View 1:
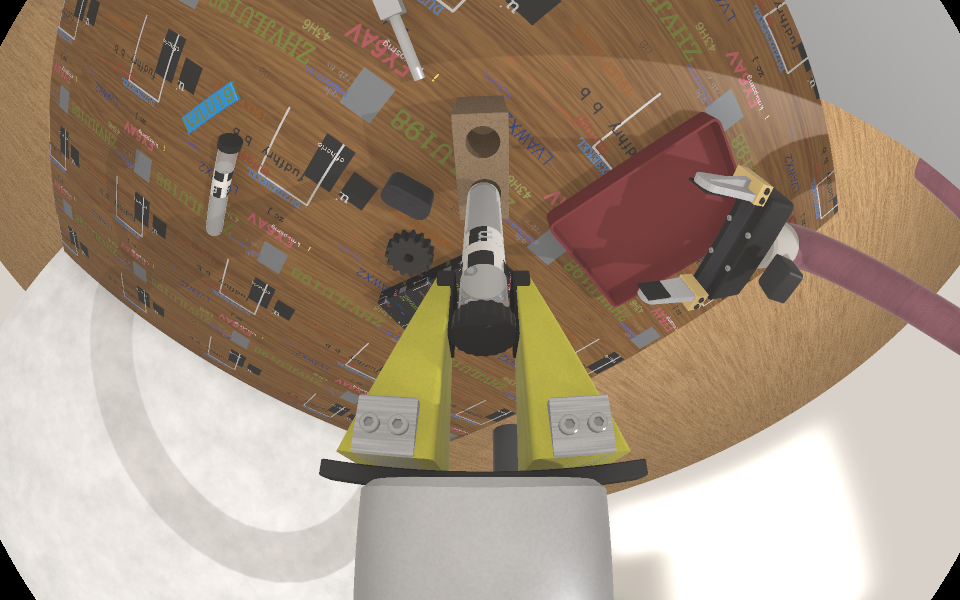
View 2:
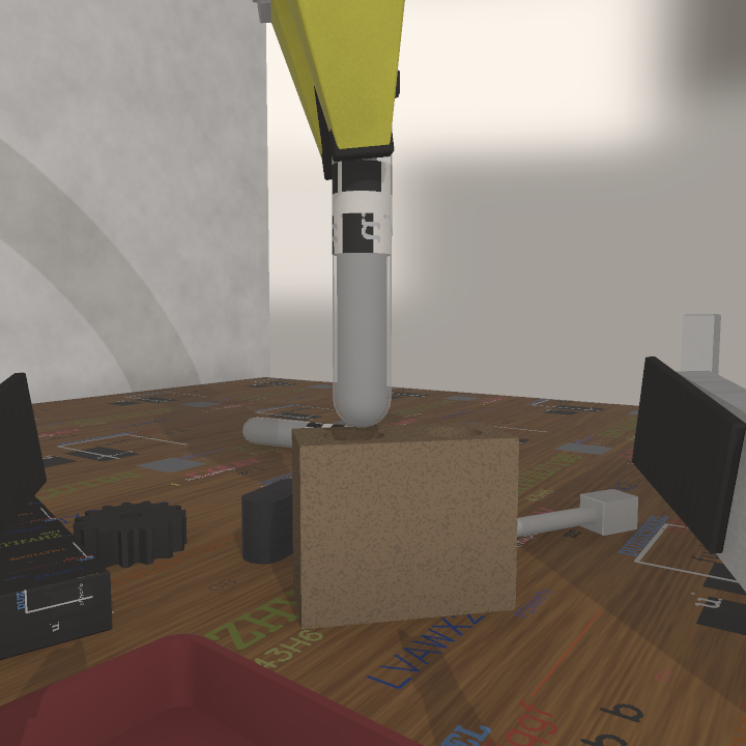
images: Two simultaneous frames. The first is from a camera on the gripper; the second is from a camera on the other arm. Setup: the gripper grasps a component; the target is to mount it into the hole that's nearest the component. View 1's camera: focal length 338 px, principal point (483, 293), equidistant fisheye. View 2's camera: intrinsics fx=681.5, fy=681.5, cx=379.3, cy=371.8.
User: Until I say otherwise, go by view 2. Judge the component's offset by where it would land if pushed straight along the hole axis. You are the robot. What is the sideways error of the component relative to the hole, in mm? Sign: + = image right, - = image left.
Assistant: +2.8 mm

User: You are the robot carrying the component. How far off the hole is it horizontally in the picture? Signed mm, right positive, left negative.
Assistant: +2.8 mm

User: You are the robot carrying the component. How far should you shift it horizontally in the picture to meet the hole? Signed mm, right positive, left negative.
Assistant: -2.8 mm

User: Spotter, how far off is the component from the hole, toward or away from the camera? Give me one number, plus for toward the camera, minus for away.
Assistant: -1.3 mm
